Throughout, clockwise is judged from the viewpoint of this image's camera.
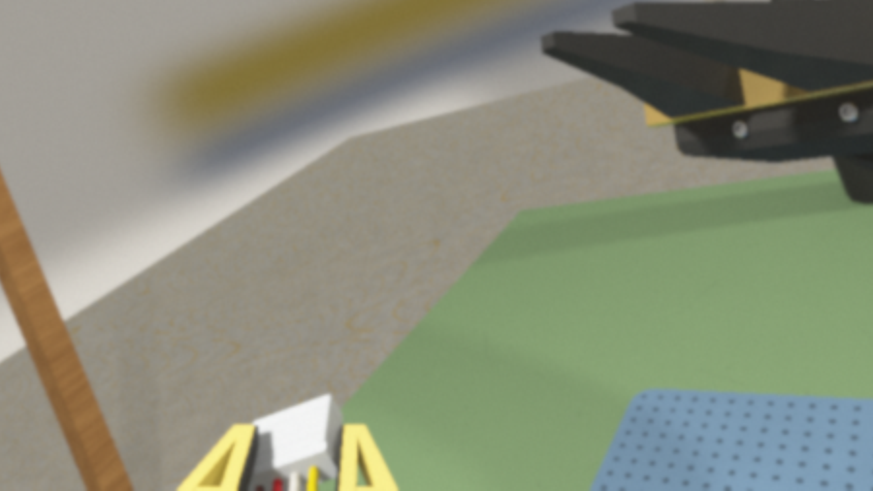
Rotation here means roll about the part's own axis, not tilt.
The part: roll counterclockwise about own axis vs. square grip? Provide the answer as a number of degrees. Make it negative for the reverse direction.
26
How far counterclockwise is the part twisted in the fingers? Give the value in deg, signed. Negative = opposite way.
26
